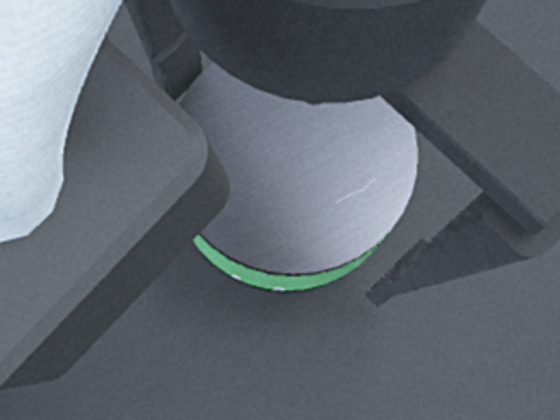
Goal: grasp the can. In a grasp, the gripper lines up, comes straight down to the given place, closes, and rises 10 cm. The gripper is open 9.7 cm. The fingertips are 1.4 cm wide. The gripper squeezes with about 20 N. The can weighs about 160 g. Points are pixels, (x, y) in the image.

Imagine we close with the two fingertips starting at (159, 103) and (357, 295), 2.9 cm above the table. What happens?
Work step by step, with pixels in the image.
Way in: clear.
The fingers overlap it by 0.6 cm from their tips.
Width at the pads: 8.1 cm
Once gripped, the pads press on it about 15° from head-on.
Weight: about 160 g
Center of mass: (288, 169), 1.9 cm horizontally from the middle of where it's gripped
The pads can hold that.
Answer: It's held firmly, and lifts cleanly.
